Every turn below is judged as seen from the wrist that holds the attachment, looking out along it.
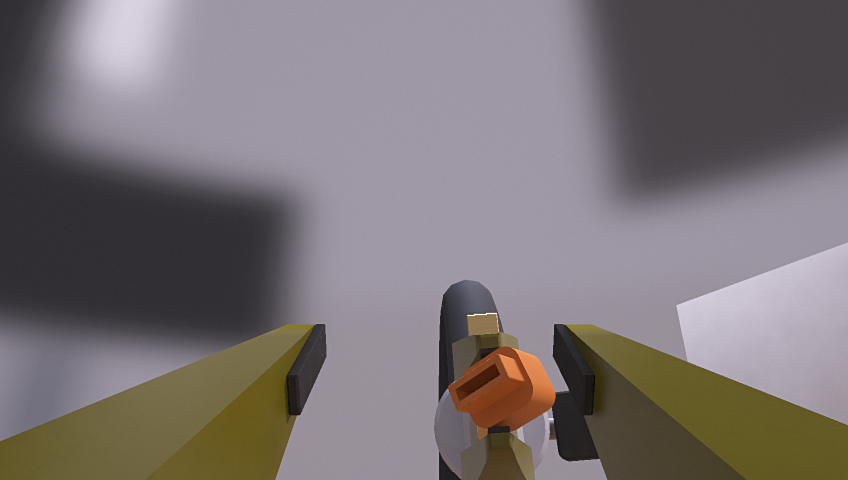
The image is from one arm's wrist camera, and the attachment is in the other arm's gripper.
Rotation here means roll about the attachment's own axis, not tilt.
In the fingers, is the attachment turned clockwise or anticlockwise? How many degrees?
Clockwise, 20.3°
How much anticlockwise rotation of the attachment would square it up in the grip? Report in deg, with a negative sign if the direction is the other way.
20.3
